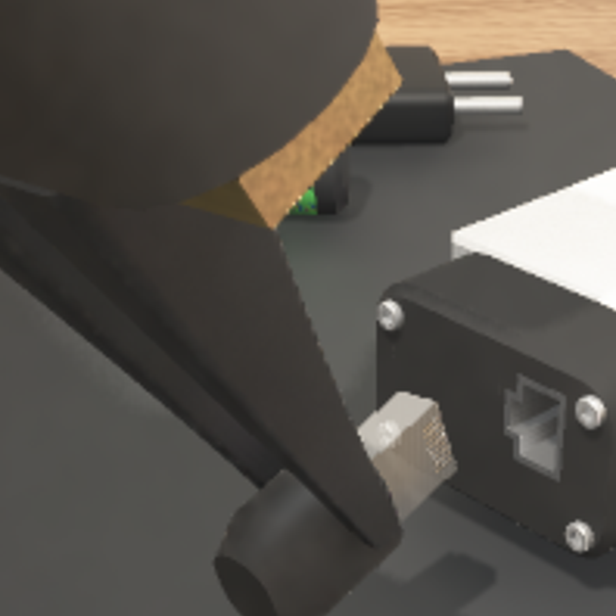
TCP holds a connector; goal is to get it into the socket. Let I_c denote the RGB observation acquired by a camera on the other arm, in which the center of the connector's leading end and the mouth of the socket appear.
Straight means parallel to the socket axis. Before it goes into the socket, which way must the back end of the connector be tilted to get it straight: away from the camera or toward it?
The back end must be tilted 6° toward the camera.
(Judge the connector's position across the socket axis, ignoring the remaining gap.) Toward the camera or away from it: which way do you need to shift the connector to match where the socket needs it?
Away
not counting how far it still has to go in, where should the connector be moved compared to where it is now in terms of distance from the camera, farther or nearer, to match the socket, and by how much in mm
farther, 2.6 mm
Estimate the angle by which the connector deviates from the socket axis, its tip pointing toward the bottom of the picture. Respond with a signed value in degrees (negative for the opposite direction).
-13
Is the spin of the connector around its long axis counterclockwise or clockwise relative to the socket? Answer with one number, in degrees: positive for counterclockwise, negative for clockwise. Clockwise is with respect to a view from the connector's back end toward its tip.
8
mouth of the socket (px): (539, 428)
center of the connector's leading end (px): (430, 429)
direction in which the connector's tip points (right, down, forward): [0.61, -0.62, 0.48]
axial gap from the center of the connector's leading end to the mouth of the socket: 20.4 mm
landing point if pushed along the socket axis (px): (528, 380)
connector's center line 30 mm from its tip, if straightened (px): (262, 512)
